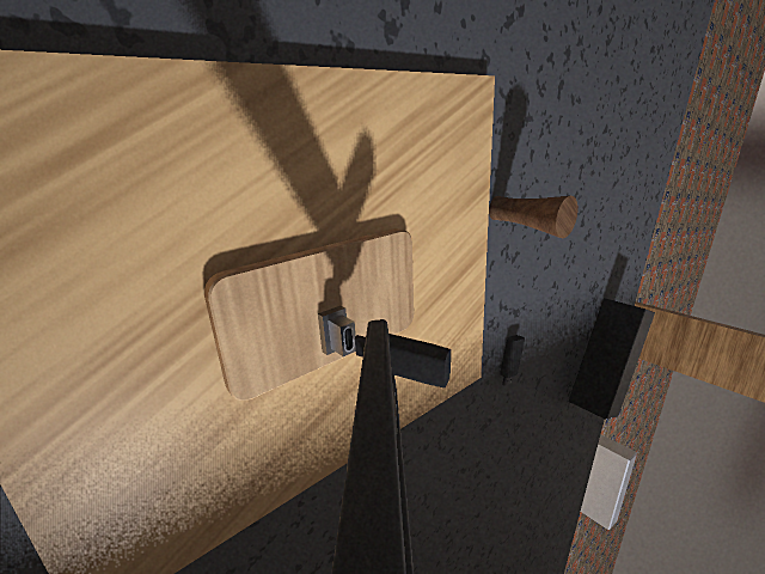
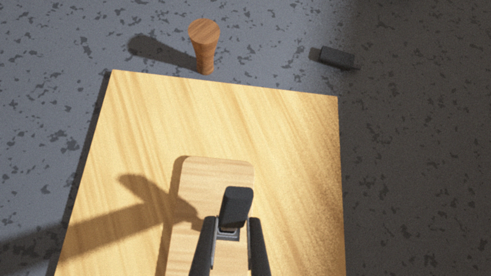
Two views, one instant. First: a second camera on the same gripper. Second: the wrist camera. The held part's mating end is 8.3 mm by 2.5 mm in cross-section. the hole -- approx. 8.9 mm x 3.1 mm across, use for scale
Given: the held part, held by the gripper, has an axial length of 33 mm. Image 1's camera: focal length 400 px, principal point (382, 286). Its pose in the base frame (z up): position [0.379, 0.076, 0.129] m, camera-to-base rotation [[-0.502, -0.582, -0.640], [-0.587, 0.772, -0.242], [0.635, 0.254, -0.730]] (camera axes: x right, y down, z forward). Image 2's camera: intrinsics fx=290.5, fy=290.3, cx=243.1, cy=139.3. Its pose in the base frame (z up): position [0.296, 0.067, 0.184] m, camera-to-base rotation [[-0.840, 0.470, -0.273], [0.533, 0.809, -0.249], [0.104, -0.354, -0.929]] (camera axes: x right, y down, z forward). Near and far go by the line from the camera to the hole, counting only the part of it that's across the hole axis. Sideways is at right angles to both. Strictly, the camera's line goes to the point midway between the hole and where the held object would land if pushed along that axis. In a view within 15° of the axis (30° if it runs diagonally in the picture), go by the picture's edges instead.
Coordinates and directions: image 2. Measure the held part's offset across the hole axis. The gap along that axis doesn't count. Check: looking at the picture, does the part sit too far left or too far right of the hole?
Too far right
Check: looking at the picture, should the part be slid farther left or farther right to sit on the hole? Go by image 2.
Farther left
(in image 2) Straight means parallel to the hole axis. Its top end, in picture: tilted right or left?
right
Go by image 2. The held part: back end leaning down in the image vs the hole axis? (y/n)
no
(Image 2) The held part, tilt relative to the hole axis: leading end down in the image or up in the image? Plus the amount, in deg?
24° down
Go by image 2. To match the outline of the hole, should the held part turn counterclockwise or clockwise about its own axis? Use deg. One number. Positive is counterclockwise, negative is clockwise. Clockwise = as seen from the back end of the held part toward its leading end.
-4
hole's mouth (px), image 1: (348, 339)
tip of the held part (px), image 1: (356, 345)
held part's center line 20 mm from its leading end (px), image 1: (409, 358)
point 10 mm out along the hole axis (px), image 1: (365, 349)
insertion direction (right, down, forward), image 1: [-0.63, -0.25, 0.73]
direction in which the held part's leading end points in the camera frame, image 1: [-0.90, -0.17, 0.40]
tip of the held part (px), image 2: (229, 228)
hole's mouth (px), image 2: (226, 230)
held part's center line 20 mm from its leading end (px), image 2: (235, 208)
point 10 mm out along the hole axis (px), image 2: (227, 228)
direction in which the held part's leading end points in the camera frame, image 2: [-0.18, 0.70, 0.69]
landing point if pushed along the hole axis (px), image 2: (228, 229)
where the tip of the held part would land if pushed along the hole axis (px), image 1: (350, 341)
